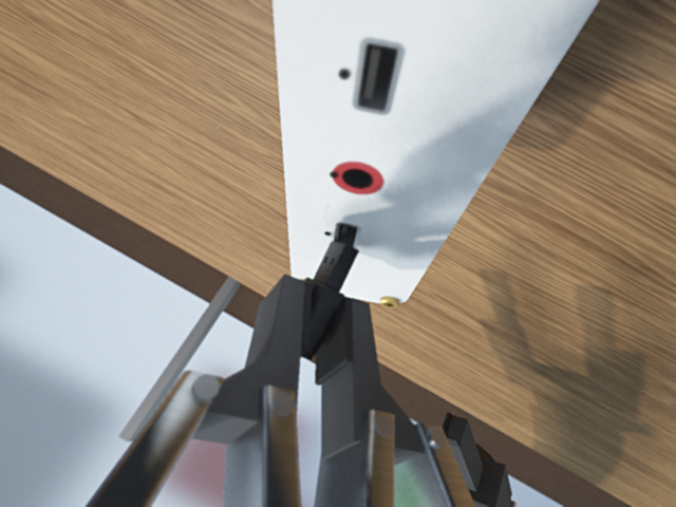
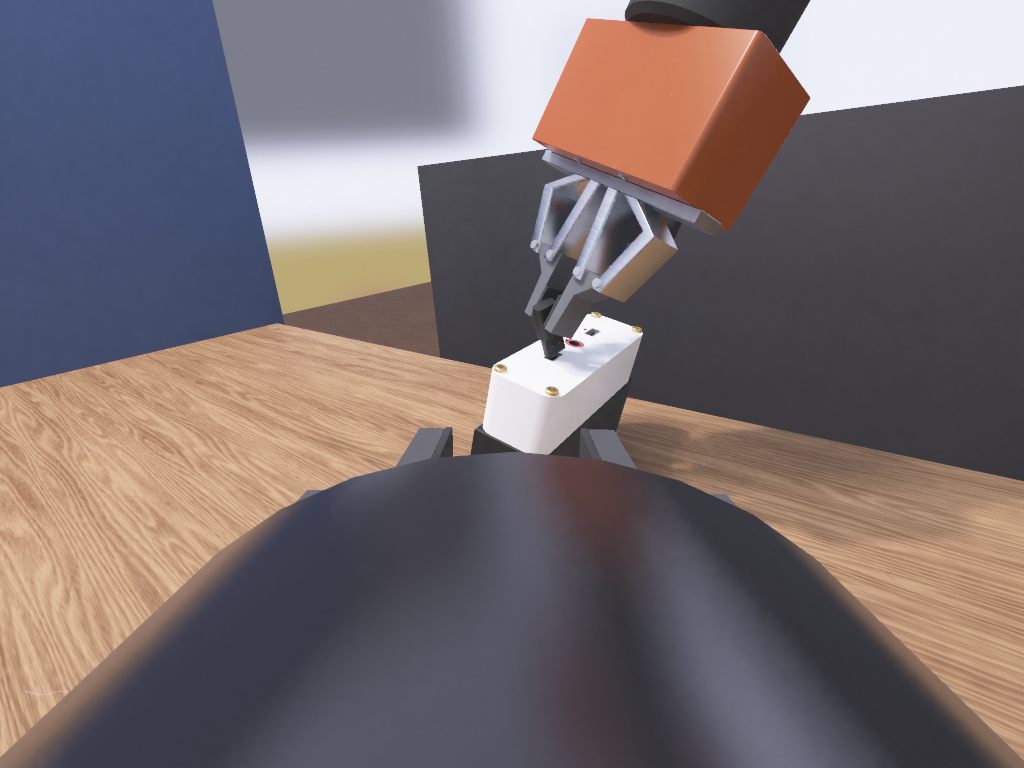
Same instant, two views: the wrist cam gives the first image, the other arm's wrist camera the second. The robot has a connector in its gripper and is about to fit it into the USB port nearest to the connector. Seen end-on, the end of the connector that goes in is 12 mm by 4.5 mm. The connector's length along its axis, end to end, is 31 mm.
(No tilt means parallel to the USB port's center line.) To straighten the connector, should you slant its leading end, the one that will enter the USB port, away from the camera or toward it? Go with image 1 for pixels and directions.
away
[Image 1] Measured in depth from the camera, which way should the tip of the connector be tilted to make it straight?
Away from the camera
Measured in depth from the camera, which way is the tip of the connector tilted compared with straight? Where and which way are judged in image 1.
Toward the camera
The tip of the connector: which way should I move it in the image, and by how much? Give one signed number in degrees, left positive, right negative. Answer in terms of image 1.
13°
